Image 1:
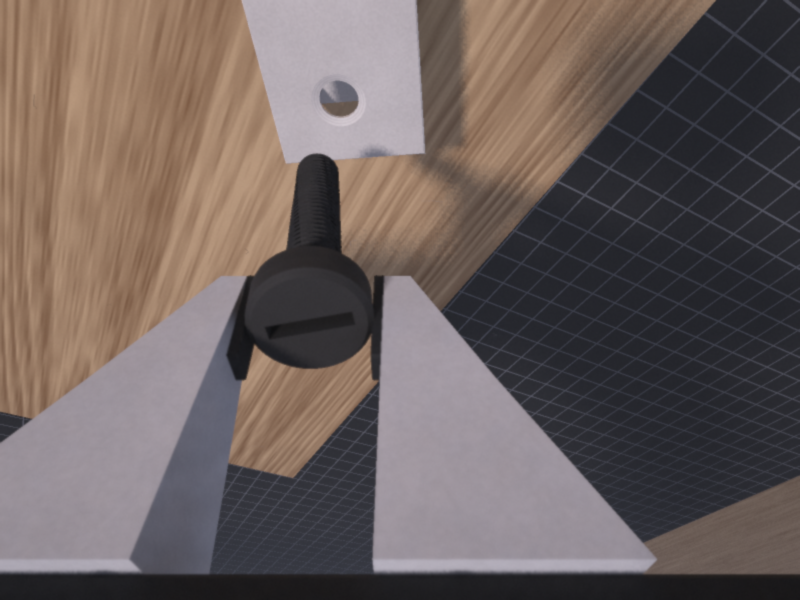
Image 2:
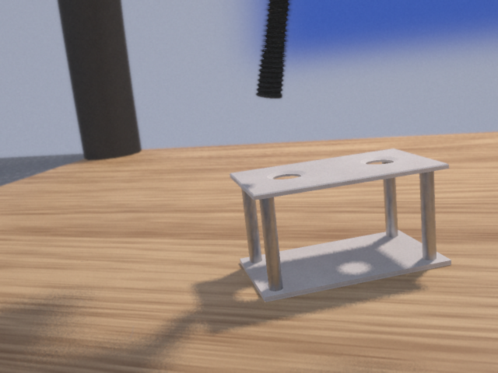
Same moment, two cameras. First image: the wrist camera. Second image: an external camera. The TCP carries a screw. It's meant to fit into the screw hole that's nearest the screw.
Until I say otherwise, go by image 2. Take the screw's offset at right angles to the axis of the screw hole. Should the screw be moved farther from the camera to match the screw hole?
No
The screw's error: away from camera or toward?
Away from the camera.
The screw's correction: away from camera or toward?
Toward the camera.
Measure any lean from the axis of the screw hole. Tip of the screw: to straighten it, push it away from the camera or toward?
Toward
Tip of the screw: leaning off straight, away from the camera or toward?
Away
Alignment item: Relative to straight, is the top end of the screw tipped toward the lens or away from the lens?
The top end is tipped 4° toward the lens.
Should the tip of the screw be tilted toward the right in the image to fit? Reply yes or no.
yes
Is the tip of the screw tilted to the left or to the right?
The tip is tilted to the left.
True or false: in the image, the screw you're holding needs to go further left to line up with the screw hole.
False
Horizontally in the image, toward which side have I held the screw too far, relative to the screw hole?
The left.
